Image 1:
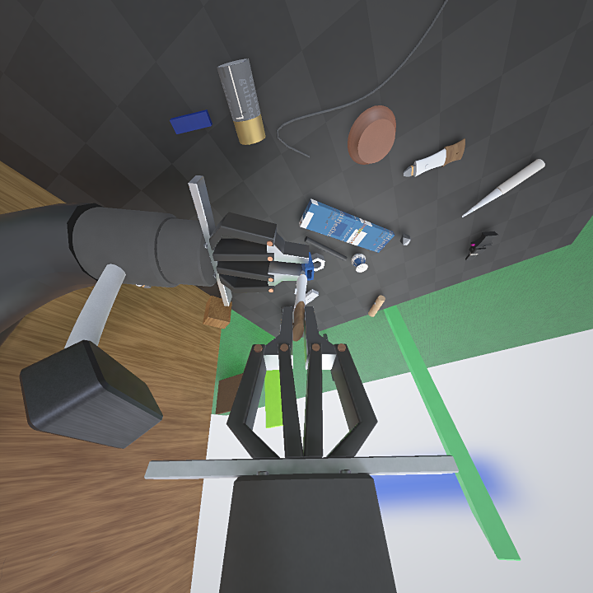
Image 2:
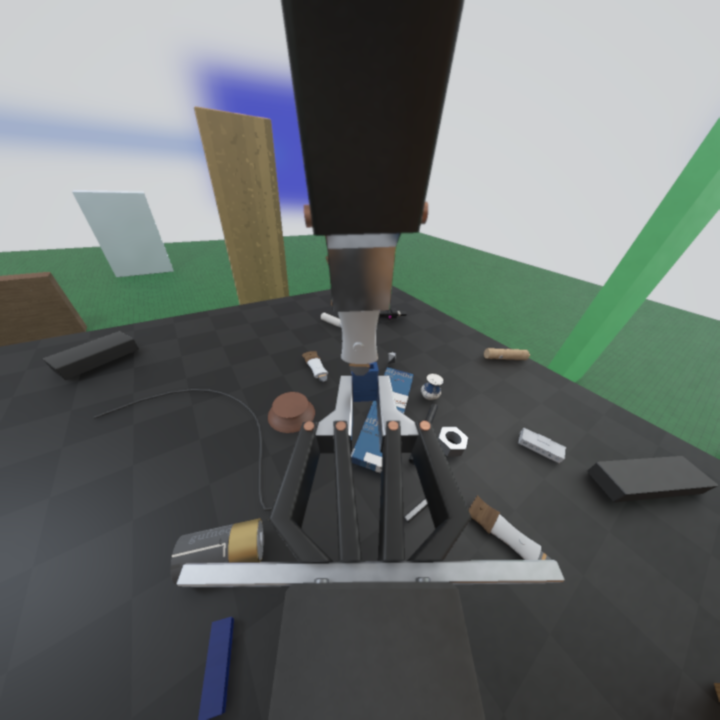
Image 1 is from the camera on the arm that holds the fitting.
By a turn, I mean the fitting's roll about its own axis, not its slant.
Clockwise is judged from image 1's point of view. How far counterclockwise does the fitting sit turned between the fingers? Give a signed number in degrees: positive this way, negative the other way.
-8
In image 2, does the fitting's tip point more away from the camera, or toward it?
Away
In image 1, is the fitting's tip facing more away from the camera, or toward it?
Away
